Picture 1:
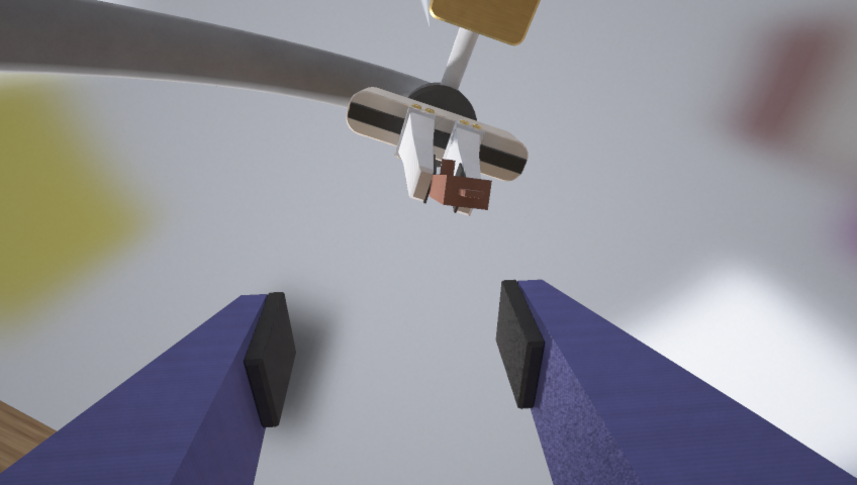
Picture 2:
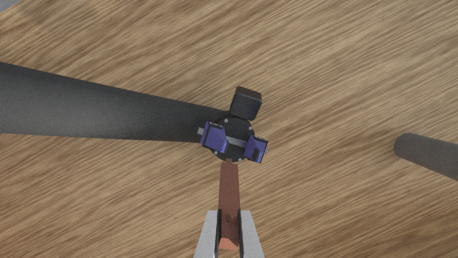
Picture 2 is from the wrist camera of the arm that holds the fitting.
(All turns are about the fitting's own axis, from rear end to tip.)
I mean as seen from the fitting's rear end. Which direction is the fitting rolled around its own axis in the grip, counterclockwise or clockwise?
Clockwise
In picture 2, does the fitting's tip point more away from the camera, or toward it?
Away
